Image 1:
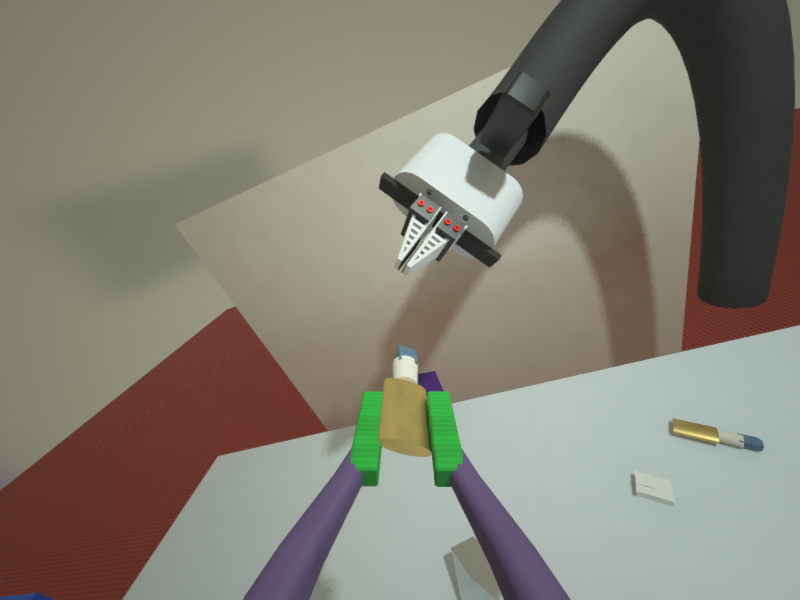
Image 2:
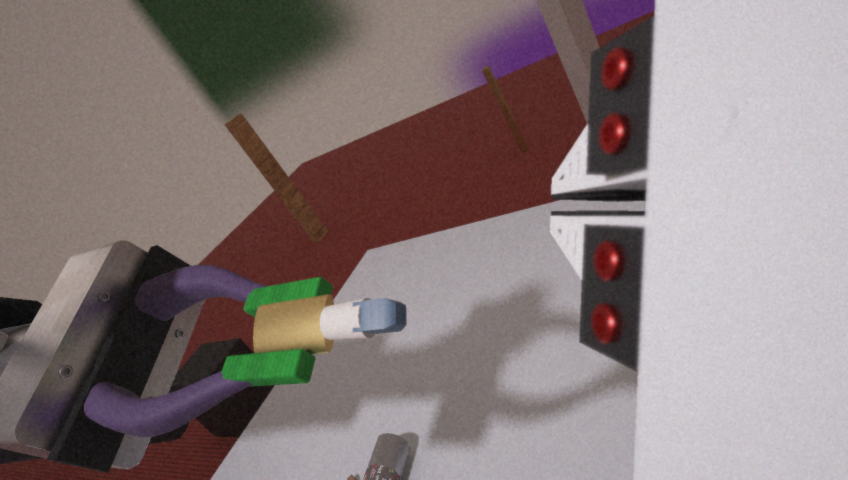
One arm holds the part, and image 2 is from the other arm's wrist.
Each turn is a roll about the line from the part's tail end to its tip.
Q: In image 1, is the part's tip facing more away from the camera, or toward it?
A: away
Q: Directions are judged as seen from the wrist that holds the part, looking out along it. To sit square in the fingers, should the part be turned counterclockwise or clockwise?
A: counterclockwise
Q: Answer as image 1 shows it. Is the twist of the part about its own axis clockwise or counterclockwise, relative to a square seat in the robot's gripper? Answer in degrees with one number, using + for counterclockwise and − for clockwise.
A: -18
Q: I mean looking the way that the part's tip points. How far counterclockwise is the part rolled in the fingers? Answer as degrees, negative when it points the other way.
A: -18
